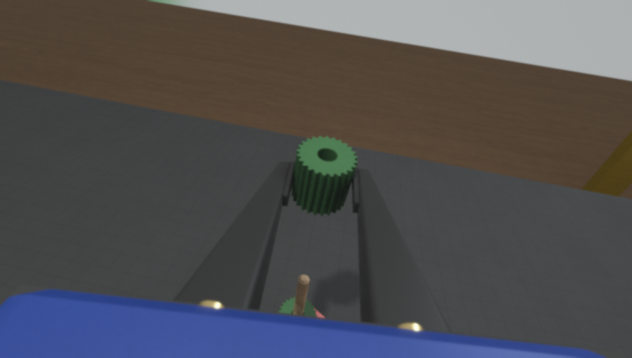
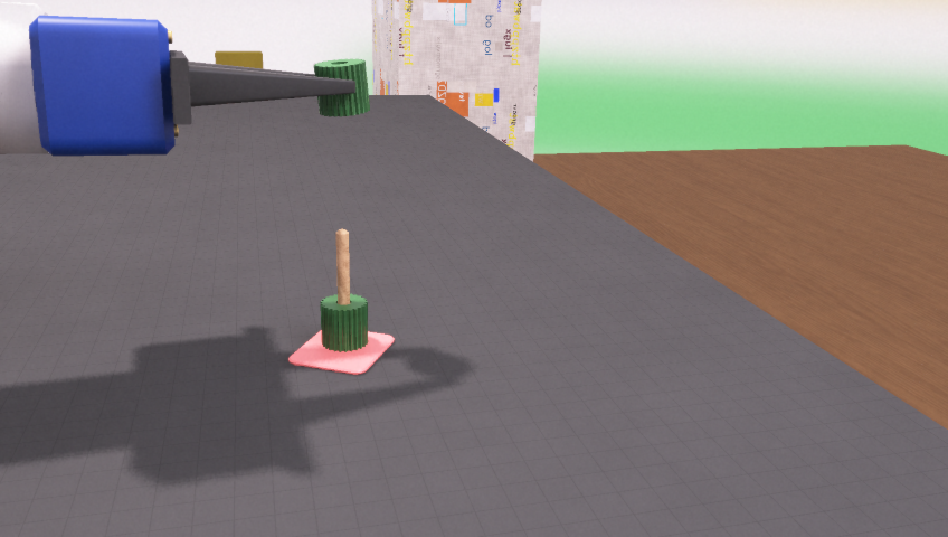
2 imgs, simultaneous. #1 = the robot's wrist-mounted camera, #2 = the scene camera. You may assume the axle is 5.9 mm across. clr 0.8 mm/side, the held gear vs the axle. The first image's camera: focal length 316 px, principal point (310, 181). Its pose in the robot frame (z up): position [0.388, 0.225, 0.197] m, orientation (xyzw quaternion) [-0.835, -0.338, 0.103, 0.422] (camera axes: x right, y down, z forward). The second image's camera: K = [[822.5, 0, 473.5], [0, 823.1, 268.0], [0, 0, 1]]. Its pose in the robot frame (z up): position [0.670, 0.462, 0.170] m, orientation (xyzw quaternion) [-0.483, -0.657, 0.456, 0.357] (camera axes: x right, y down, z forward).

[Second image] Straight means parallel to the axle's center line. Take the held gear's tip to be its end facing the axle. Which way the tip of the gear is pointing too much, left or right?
It points too much to the right.

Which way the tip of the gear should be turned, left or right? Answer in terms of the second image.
It should be turned to the left.

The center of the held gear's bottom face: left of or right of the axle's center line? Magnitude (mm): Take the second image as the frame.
2.5 mm right

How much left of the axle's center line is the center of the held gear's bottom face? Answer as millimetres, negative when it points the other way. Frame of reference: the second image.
-2.5
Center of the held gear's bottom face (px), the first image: (318, 194)
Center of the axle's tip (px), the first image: (304, 278)
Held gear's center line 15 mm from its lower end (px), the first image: (324, 167)
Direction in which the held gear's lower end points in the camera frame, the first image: [-0.13, 0.71, 0.70]
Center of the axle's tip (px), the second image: (342, 230)
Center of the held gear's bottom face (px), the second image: (344, 111)
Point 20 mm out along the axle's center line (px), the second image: (341, 187)
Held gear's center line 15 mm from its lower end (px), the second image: (341, 77)
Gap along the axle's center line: 54.4 mm
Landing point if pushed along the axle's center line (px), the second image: (347, 229)
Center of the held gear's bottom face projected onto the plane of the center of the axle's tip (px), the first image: (304, 273)

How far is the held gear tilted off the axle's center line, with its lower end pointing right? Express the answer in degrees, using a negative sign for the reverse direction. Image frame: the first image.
-2
